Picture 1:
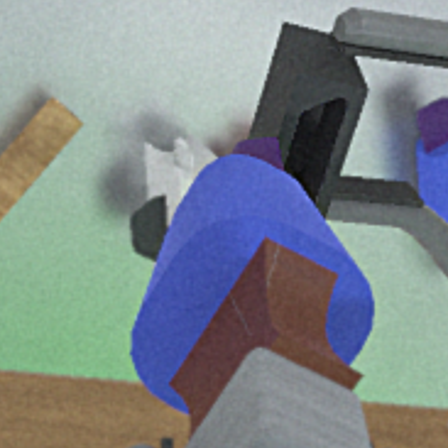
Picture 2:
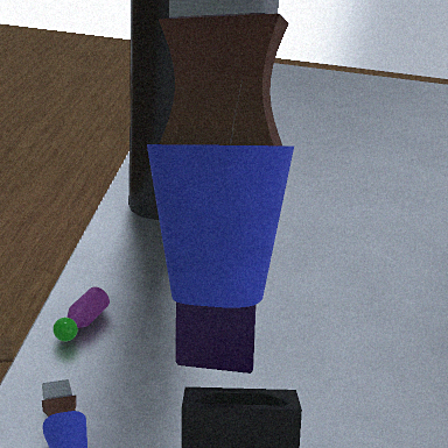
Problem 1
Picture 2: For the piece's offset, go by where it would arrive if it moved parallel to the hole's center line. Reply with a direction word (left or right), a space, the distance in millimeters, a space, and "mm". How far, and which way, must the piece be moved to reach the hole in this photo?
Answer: right 5 mm
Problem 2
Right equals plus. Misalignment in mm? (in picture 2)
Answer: -5 mm
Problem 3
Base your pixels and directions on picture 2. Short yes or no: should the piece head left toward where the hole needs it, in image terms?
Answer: No
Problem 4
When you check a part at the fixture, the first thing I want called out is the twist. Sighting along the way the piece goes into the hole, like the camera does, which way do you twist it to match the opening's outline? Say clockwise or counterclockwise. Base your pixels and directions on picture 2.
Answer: counterclockwise
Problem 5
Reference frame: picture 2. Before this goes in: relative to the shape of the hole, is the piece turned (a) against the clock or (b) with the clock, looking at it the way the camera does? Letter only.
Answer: b
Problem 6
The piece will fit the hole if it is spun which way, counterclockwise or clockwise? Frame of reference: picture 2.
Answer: counterclockwise
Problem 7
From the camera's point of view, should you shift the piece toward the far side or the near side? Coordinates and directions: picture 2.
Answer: The near side
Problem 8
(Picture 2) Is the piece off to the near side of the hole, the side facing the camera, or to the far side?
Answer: far
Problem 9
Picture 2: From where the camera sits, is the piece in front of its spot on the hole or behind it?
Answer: behind
